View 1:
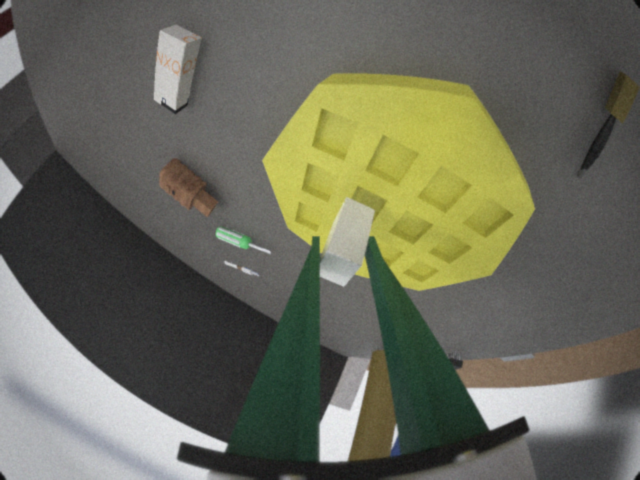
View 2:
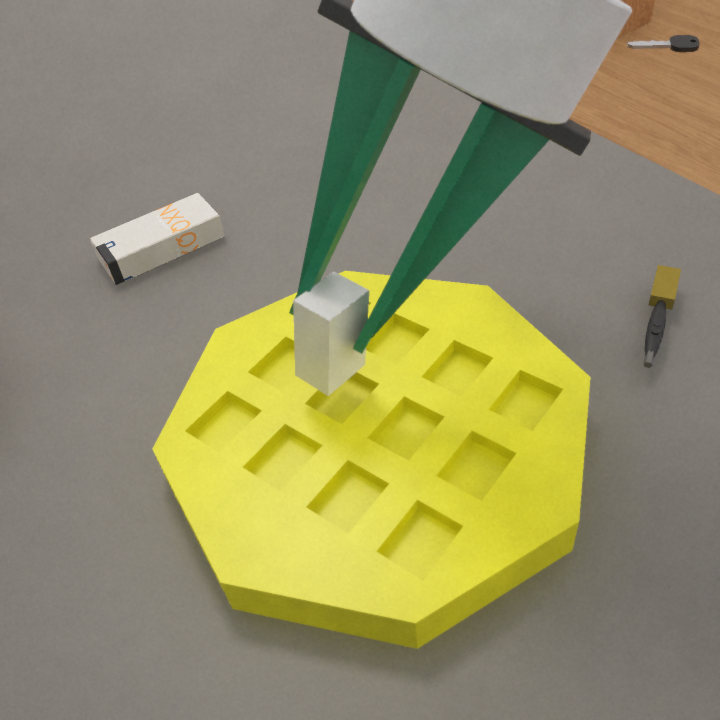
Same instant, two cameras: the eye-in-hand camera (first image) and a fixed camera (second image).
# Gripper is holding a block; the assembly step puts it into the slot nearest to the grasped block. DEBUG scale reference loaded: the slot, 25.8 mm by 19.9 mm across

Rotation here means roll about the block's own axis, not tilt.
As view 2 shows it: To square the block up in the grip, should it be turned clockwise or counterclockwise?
counterclockwise

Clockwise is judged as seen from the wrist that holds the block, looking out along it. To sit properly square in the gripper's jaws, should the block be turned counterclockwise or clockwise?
counterclockwise

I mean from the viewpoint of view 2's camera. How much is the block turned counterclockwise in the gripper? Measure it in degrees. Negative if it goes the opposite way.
-16
